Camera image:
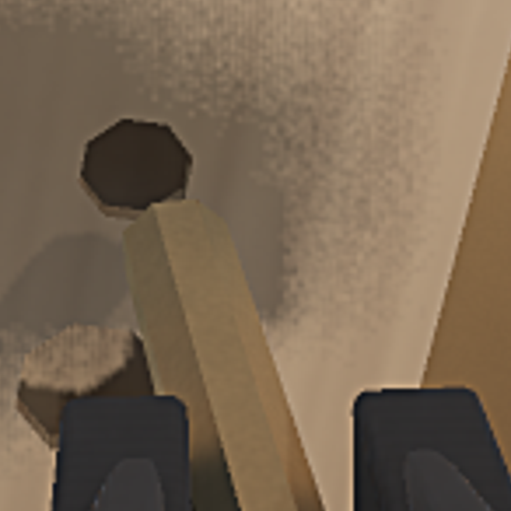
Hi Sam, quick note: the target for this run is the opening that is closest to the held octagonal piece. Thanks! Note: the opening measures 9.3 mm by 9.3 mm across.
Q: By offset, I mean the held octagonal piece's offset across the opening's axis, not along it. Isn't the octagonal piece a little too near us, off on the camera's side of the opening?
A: No
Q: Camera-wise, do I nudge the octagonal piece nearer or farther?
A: nearer
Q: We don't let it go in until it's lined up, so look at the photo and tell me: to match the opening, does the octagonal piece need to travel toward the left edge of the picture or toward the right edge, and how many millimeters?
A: Toward the left edge, 2.3 mm
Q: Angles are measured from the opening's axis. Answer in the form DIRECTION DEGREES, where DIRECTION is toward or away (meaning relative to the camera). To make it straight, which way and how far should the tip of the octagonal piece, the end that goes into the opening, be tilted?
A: away 11
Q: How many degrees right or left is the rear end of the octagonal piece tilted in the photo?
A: 4° right.
